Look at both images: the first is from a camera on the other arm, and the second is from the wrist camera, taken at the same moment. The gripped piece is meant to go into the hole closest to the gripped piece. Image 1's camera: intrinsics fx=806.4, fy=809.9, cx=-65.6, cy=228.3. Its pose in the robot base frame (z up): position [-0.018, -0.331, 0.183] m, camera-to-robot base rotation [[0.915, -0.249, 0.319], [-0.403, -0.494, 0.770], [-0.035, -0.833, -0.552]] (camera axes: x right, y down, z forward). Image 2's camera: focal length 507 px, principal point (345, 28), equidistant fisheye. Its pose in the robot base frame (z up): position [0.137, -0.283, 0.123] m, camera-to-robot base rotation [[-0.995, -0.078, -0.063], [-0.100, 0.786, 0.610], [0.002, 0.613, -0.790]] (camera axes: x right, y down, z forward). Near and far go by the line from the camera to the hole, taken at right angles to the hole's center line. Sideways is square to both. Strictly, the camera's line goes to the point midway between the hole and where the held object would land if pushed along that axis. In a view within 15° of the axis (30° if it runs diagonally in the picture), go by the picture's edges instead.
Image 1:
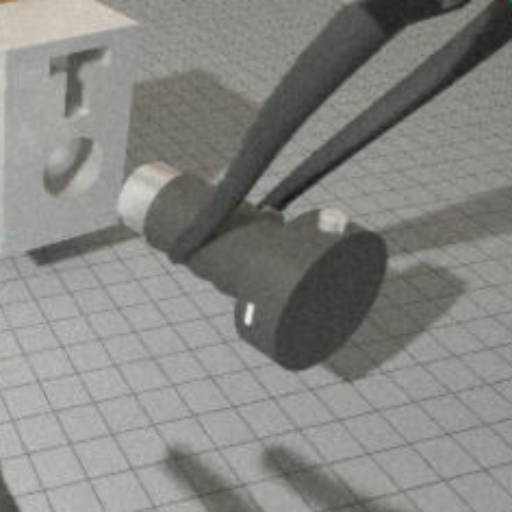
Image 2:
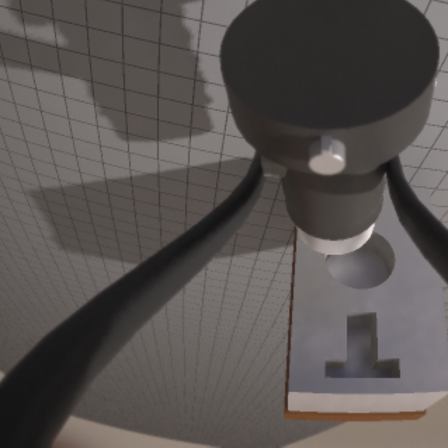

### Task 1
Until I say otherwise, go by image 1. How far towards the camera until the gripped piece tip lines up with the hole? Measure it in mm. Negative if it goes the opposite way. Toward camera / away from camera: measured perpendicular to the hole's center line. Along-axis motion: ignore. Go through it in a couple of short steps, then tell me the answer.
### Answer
Image 1: leading end at (144, 193), hole at (72, 169)
Image 2: leading end at (335, 221), hole at (360, 257)
Let g be the gap along the axis, d the offset away from image 1's camera, and s the offset downward in image 1
s ≈ -8.1 mm
In image 1 it looks 22.3 mm out along the axis: 0.69 g + 0.73 d + 0.02 s = 22.3
In image 2 it looks -9.9 mm across the axis (right is positive): -0.88 d + 0.48 s = -9.9
Solving: g = 25.3 mm, d = 6.8 mm
Answer: 6.8

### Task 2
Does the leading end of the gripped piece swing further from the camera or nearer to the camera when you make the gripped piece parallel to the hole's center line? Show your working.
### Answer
Leading end at (144, 193)
50 mm back along its center line: (271, 268)
If it were straight, that would be at (256, 279)
The difference has a component of 4.7 px further from the camera
At about 2.1 px/mm, that's 4.7 / 2.1 = 2.2 mm
Its rear end leans asin(2.2 / 50) = 3° that way, so its leading end points nearer to the camera
Answer: Further

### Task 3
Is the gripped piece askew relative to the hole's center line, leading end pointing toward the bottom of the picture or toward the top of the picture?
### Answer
Down

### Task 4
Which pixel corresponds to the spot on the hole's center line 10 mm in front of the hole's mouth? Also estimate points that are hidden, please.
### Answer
(89, 182)

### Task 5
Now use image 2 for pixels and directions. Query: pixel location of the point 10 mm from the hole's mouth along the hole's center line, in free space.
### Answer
(364, 244)

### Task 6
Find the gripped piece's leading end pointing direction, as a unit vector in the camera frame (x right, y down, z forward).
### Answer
[0.00, 0.77, 0.64]

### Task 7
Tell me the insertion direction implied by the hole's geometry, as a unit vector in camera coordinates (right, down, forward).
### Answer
[-0.10, 0.79, 0.61]

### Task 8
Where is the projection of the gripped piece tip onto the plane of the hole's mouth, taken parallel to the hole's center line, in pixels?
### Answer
(328, 259)

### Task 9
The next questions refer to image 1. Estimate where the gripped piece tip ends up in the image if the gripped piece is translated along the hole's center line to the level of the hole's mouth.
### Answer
(99, 159)
